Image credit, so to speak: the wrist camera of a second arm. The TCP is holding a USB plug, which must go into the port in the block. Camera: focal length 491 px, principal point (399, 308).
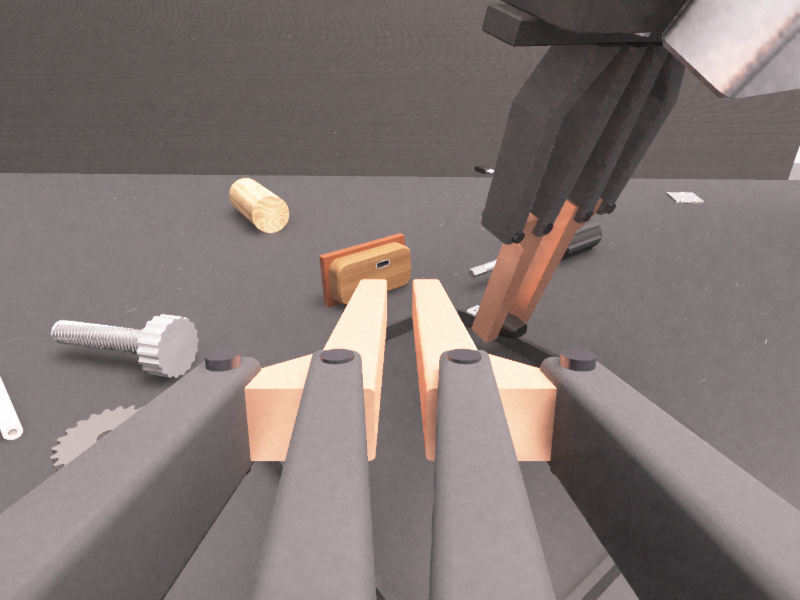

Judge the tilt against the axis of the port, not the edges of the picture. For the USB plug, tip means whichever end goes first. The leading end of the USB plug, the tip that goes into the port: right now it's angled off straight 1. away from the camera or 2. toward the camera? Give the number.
2

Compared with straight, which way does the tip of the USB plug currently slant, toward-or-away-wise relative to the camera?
Toward the camera

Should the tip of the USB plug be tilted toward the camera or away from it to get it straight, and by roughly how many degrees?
Away from the camera, 2°

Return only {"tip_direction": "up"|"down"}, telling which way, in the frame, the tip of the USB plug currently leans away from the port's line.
{"tip_direction": "down"}

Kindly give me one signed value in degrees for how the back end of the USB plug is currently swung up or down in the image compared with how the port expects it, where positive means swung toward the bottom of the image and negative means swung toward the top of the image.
-2°

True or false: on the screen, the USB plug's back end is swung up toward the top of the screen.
True
